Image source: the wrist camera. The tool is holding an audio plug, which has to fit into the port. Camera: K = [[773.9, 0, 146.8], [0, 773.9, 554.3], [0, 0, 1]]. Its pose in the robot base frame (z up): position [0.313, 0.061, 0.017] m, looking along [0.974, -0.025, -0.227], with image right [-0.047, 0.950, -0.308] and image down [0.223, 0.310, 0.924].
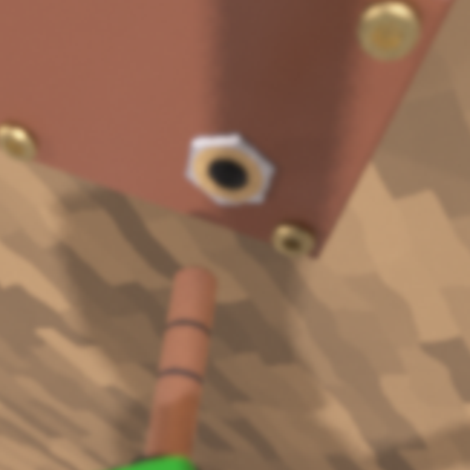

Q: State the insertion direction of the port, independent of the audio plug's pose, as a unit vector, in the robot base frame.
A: [0.00, 0.00, -1.00]
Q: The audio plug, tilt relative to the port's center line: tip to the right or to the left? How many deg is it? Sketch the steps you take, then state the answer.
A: Tip at (197, 275)
20 mm back along its center line: (176, 401)
If it were straight, that would be at (155, 396)
The difference has a component of 22.0 px to the right
At about 7.17 px/mm, that's 22.0 / 7.17 = 3.1 mm
Its rear end leans asin(3.1 / 20) = 9° that way, so its tip points to the left
So: 9 degrees left
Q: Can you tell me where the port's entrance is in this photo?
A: (227, 174)
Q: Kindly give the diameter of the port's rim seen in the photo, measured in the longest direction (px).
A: 46
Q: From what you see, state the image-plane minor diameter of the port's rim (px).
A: 32
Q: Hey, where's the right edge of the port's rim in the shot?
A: (249, 182)
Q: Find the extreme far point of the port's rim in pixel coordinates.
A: (222, 189)
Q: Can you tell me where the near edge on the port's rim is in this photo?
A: (233, 158)
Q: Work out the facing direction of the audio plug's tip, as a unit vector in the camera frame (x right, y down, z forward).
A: [0.16, -0.96, 0.22]
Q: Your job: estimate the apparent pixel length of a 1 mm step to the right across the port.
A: 6.7
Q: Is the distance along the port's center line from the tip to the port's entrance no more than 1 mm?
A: No
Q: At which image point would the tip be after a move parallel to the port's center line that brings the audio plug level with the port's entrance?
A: (232, 176)
